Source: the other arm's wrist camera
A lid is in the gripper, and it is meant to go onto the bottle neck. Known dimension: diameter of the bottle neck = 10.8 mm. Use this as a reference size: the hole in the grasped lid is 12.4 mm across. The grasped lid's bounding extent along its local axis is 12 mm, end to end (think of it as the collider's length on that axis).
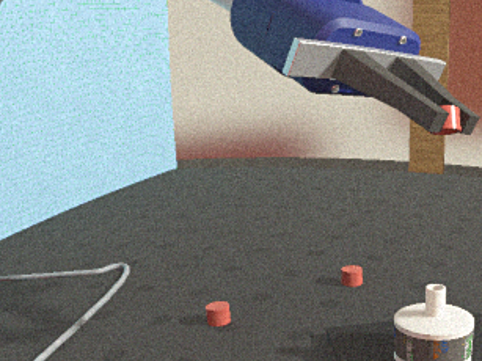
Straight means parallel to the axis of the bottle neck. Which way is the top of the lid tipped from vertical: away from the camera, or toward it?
away
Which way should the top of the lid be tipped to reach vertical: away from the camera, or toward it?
toward
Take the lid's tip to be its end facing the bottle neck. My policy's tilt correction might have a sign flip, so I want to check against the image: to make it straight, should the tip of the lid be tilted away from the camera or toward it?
The tip should be tilted away from the camera.
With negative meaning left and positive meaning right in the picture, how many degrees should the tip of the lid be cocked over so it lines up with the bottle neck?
-7°
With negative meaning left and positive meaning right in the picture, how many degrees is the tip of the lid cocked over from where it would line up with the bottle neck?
7°
